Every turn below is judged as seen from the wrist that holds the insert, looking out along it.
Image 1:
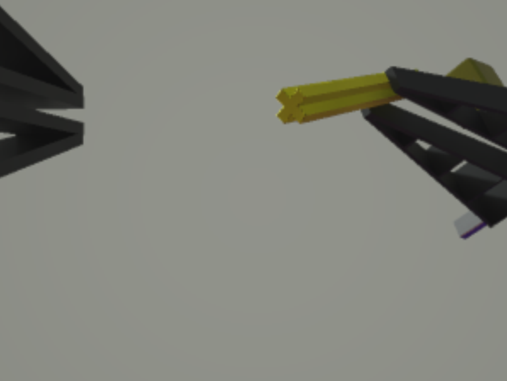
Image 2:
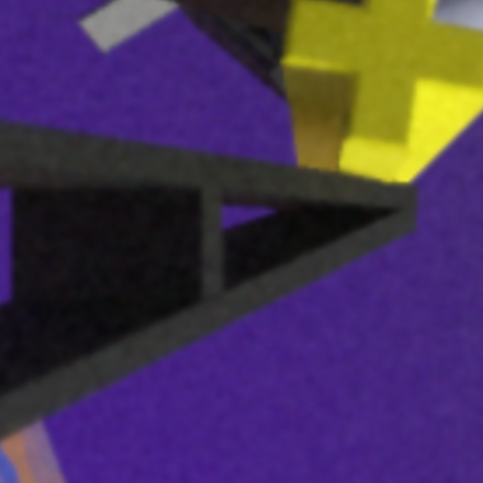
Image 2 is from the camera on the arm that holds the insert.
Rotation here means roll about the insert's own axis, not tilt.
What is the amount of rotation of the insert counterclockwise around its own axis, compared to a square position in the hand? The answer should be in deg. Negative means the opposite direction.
-8
